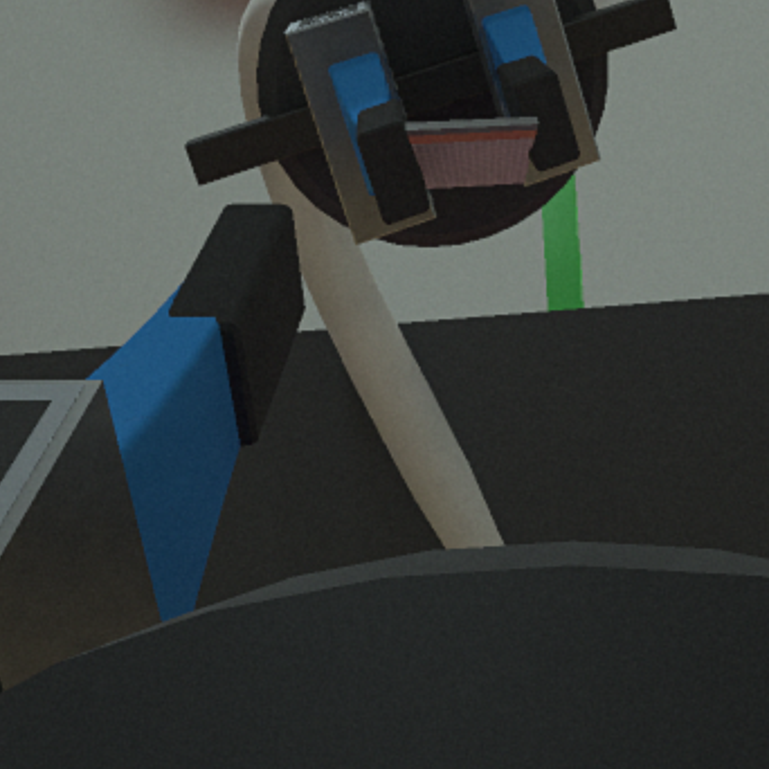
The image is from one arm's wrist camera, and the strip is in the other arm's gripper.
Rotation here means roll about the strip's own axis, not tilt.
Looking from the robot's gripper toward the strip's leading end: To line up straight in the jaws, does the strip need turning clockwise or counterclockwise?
Clockwise

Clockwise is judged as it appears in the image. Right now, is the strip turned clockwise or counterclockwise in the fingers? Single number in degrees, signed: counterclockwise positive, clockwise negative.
-16

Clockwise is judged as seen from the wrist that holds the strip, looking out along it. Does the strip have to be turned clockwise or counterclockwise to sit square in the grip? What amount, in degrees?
16° clockwise

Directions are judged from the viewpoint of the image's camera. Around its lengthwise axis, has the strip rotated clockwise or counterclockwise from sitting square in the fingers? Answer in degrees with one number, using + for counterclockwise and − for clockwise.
-16
